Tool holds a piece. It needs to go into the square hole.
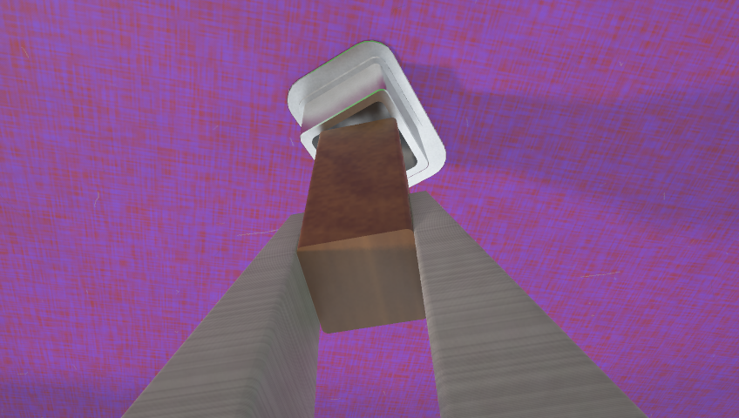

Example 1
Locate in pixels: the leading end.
(364, 159)
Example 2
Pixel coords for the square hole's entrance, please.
(365, 152)
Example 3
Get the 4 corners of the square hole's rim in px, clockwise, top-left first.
(309, 139), (380, 98), (419, 163), (351, 199)
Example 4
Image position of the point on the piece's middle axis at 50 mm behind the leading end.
(365, 240)
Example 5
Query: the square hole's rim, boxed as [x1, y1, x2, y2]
[309, 98, 419, 199]
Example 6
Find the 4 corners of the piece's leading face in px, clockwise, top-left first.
(318, 131), (396, 116), (408, 185), (336, 198)
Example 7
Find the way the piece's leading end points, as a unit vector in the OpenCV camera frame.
[0.00, -0.50, 0.86]
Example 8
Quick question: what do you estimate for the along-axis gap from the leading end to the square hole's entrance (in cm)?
0.21 cm
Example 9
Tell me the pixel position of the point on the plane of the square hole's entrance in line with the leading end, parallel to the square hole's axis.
(364, 156)
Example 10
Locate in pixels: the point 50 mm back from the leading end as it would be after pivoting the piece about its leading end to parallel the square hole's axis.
(373, 244)
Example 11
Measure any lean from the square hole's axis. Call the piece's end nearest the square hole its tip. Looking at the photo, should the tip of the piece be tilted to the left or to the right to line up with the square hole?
To the left.
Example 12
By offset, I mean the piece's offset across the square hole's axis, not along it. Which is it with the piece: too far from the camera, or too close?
Too far from the camera, 1.8 mm.
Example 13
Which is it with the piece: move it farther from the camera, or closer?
Move it closer to the camera, 1.8 mm.
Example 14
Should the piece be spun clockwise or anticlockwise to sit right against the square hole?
anticlockwise
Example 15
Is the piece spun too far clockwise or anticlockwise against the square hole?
clockwise
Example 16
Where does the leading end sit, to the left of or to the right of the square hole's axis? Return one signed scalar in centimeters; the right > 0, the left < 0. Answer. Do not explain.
-0.05
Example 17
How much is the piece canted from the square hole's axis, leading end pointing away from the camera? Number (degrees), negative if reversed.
2
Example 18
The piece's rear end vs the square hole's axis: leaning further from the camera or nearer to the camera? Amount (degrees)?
Nearer, 2°
